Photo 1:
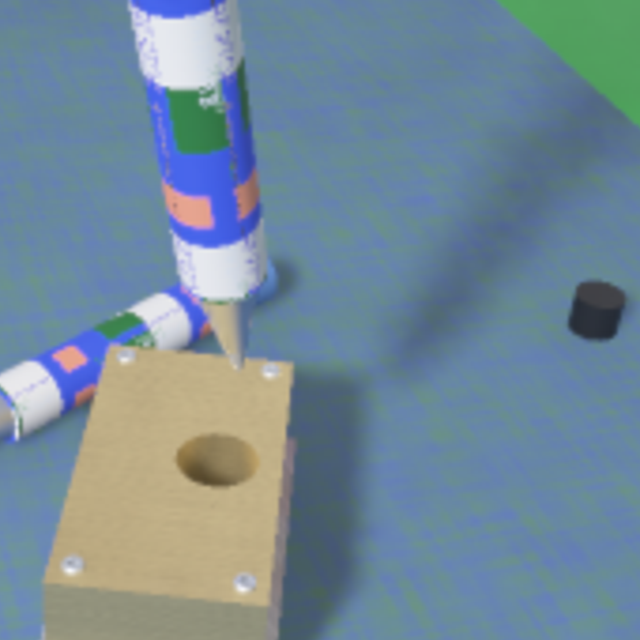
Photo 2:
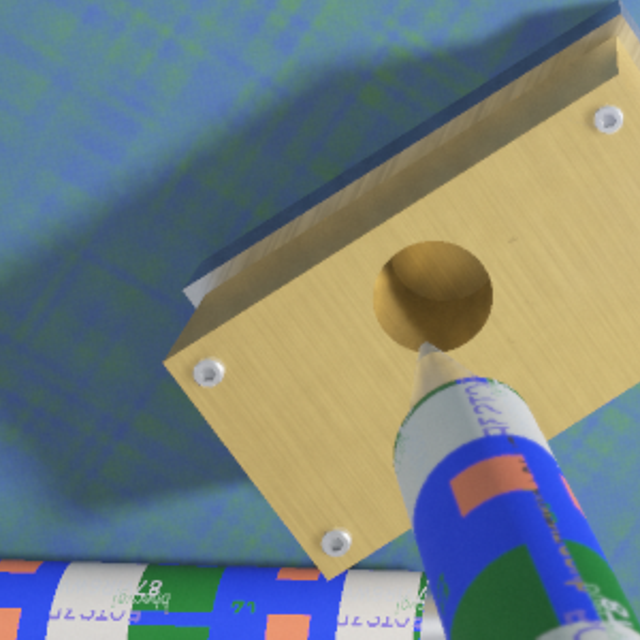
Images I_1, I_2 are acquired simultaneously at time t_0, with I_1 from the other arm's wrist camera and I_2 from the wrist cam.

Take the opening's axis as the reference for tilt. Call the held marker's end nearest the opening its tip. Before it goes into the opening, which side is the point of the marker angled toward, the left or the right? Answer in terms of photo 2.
It's angled toward the left.

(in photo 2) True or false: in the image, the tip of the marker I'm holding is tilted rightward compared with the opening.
False

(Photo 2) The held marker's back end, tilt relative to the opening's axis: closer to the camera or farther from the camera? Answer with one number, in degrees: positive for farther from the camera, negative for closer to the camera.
-4.5

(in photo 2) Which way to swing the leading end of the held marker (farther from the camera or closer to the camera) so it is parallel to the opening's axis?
closer

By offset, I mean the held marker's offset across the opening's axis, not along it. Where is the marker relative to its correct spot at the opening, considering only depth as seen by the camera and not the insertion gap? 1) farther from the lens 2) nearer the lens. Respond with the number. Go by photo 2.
2
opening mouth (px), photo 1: (217, 460)
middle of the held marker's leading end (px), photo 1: (238, 367)
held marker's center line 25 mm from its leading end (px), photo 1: (226, 288)
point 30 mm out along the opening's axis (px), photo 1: (224, 357)
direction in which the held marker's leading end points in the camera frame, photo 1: [0.09, 0.61, 0.79]
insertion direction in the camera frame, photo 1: [-0.07, 0.77, 0.63]
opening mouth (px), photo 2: (433, 297)
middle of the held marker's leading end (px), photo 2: (425, 348)
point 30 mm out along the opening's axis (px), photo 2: (411, 381)
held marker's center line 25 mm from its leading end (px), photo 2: (457, 426)
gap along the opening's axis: 31.3 mm
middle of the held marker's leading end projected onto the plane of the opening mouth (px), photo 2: (446, 265)
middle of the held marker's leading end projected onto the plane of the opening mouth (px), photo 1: (230, 474)
